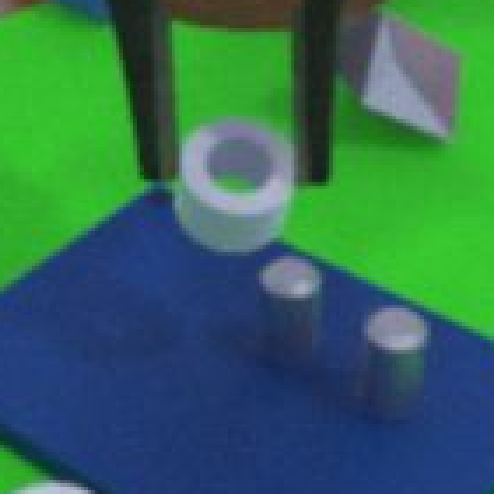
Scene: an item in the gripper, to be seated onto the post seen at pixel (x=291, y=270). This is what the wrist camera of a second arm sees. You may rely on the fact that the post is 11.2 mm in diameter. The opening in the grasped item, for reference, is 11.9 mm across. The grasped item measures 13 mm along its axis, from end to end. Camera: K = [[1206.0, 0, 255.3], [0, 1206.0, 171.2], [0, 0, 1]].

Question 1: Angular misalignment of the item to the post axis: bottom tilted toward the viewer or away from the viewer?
away
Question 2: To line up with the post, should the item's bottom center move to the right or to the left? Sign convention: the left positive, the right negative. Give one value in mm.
-11
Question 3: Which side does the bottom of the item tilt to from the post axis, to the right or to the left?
left
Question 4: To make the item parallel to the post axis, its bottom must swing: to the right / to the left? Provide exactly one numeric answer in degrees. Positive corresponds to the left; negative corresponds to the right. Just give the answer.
-7
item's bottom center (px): [231, 205]
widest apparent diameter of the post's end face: 42 px
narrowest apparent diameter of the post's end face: 26 px
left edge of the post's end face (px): [270, 270]
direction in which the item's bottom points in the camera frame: [-0.13, 0.56, 0.82]
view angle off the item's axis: 33 degrees
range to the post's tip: 22.7 cm
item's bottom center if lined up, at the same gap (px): [294, 204]
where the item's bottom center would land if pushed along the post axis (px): [230, 271]
